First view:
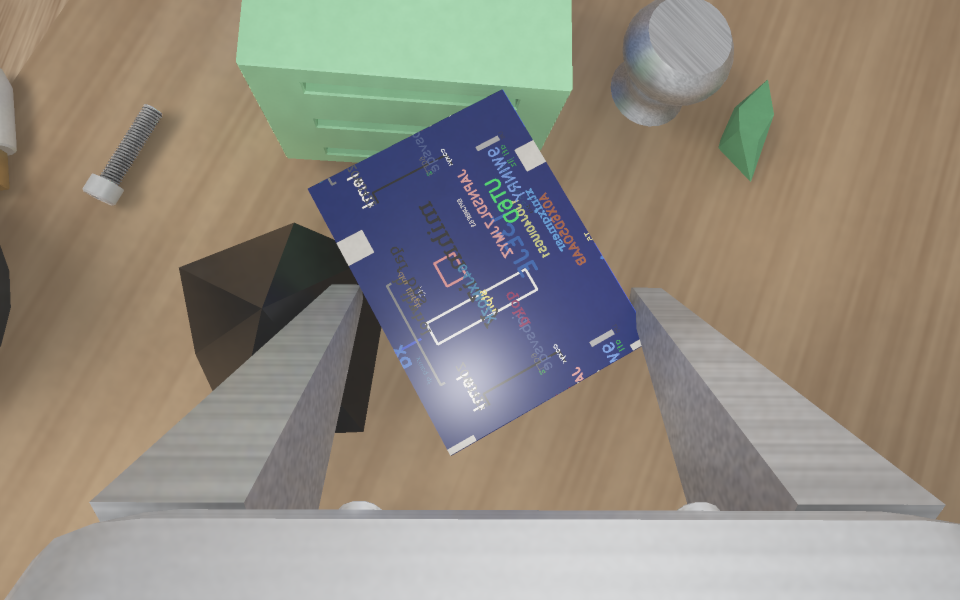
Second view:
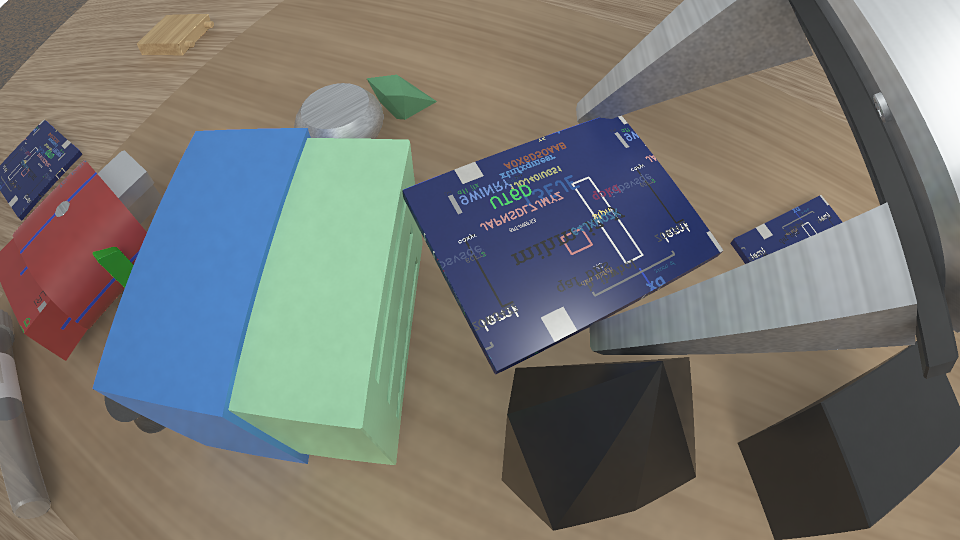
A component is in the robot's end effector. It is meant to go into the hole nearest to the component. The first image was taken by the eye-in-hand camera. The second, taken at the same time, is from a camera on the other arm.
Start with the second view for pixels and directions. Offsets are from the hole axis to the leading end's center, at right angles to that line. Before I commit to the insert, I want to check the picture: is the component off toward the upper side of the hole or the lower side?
It's off toward the upper side in the picture.

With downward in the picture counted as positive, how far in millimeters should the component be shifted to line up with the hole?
+1 mm

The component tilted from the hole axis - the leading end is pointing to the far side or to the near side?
near side

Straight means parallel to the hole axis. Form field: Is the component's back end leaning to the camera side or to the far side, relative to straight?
The back end leans 14° to the far side.

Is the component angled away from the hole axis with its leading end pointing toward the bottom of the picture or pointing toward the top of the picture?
down

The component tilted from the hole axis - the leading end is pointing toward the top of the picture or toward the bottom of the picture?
down

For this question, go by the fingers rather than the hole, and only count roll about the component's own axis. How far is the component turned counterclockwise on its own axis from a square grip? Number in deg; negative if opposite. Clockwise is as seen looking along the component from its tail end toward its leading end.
0

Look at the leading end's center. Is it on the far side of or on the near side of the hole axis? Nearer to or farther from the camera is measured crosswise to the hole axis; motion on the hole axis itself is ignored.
near side

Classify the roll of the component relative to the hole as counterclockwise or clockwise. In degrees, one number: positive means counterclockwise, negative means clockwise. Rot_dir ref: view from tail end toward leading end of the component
6
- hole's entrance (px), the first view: (412, 96)
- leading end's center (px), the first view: (407, 140)
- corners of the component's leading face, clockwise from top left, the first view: (307, 188), (502, 88), (501, 96), (311, 193)
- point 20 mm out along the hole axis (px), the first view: (409, 173)
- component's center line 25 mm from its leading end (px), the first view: (458, 230)
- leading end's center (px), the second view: (444, 276)
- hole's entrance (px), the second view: (392, 276)
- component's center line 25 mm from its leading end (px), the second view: (536, 236)
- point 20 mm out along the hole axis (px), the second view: (474, 281)
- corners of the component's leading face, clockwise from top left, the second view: (401, 190), (496, 371), (495, 375), (403, 197)
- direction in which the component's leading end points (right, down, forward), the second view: [-0.89, 0.39, -0.23]
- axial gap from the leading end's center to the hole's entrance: 13 mm
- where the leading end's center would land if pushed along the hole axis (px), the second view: (390, 273)
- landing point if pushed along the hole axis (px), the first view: (409, 90)
